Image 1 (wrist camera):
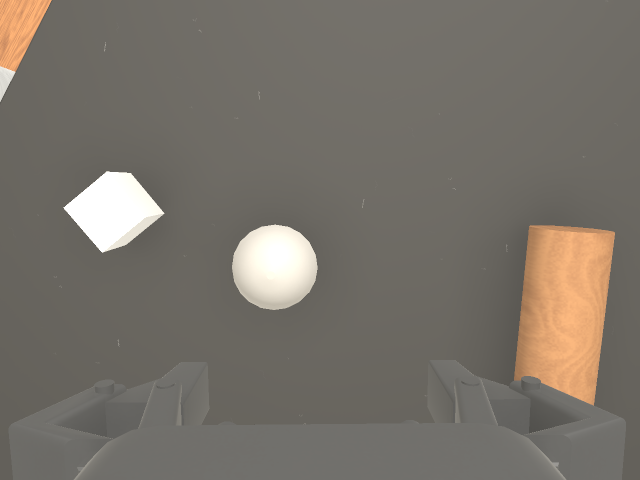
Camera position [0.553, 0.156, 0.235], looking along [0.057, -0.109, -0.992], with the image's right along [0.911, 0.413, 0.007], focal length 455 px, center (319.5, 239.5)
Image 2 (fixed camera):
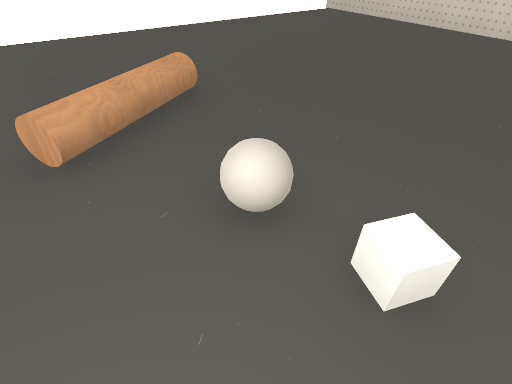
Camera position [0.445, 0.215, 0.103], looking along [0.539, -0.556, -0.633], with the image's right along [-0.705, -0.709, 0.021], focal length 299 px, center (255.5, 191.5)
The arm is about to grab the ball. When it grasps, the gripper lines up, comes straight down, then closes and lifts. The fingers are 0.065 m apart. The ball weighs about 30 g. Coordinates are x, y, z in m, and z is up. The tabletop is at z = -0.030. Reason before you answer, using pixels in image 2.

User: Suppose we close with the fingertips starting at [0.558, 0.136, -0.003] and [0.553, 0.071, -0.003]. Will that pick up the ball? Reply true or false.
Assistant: Open fingertips: [210, 184] and [290, 147]
Their height above the table: 0.027 m
Way in: clear.
The fingers overlap it by 0.019 m from their tips.
Width at the pads: 0.043 m
Once gripped, the pads press on it about 10° from head-on.
Weight: about 30 g
Center of mass: [256, 175], 0.005 m horizontally from the middle of where it's gripped
The pads can hold that.
Answer: true
